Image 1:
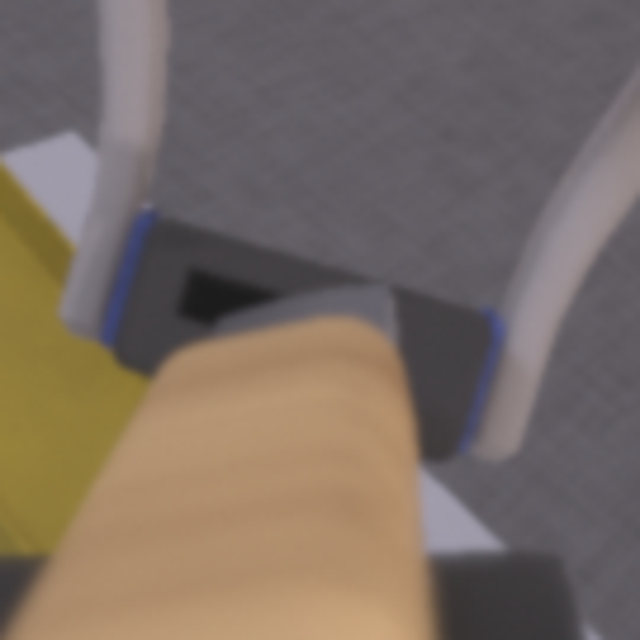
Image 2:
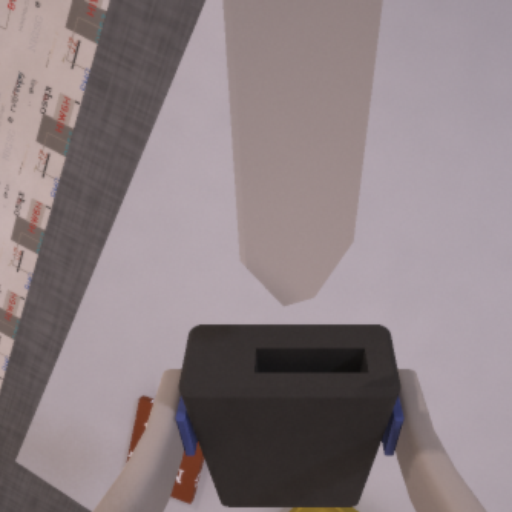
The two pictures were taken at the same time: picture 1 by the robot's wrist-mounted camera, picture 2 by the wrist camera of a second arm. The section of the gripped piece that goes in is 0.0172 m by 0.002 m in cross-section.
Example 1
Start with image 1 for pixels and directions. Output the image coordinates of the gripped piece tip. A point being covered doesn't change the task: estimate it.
[308, 298]

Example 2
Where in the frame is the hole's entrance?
[271, 317]

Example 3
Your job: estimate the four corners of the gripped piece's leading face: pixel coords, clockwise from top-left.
[281, 299], [333, 288], [335, 298], [283, 309]

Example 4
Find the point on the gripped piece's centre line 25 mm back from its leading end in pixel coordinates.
[298, 342]

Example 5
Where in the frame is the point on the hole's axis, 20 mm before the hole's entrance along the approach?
[276, 312]

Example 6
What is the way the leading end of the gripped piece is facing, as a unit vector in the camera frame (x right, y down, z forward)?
[0.11, -0.16, 0.98]

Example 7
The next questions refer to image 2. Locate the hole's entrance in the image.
[311, 360]

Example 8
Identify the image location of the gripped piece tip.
[297, 300]

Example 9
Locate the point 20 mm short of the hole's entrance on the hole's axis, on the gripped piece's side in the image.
[316, 277]

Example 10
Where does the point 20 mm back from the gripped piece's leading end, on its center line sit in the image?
[302, 157]

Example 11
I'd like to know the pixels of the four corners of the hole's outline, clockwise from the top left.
[255, 348], [365, 348], [368, 372], [254, 372]

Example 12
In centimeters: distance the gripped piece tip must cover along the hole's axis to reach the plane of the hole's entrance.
1.8 cm

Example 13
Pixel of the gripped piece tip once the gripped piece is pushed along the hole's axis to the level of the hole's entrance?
[296, 370]

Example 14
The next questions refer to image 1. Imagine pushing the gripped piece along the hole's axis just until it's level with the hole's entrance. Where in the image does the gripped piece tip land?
[302, 304]

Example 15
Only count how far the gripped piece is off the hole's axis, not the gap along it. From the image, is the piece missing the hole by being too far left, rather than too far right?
No

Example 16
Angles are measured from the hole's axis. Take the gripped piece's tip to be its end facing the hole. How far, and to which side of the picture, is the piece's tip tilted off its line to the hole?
4° to the right

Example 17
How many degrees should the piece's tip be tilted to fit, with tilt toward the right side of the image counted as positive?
-4°

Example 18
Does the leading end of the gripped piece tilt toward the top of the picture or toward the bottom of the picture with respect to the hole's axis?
Up

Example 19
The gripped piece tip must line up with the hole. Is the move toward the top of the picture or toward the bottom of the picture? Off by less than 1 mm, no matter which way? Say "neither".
Down

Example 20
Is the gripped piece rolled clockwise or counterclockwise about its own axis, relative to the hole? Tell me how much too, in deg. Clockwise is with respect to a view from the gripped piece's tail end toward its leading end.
29 degrees counterclockwise

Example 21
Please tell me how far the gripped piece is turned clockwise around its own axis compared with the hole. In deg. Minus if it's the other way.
-29
